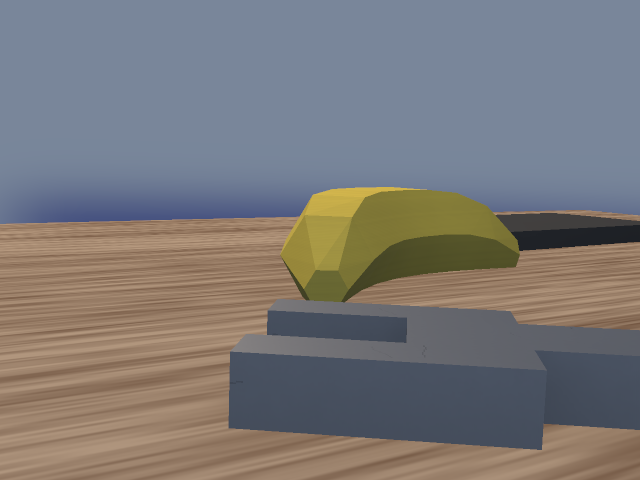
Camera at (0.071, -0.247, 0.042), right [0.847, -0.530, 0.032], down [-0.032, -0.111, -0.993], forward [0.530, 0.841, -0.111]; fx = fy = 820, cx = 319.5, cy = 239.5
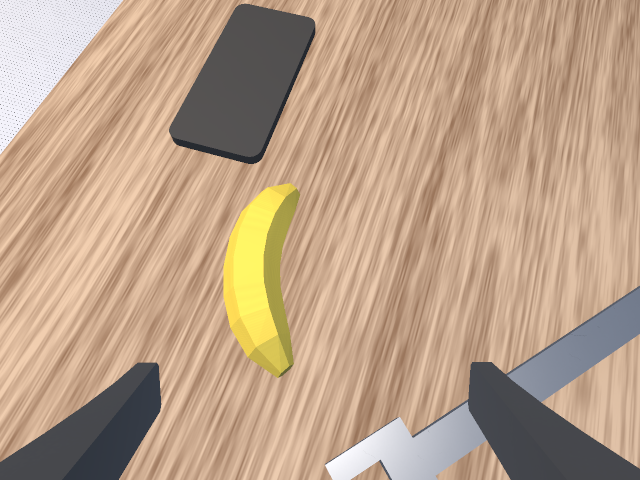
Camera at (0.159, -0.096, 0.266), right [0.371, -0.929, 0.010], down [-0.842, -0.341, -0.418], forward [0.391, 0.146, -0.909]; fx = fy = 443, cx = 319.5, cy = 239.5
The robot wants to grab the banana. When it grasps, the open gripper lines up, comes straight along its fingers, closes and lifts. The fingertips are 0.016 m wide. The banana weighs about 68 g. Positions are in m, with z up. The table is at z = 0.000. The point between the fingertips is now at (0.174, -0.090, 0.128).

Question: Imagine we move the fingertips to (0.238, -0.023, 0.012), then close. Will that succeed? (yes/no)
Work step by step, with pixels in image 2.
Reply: Open fingertips: (178, 263) and (328, 263)
Their height above the table: 0.012 m
Way in: clear.
The fingers overlap it by 0.026 m from their tips.
Width at the pads: 0.034 m
Once gripped, the pads press on it head-on.
Weight: about 68 g
Center of mass: (260, 266)
The pads can hold that.
Answer: yes

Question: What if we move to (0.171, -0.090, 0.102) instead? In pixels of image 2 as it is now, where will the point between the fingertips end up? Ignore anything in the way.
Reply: (312, 400)

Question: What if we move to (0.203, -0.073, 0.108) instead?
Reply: (303, 298)
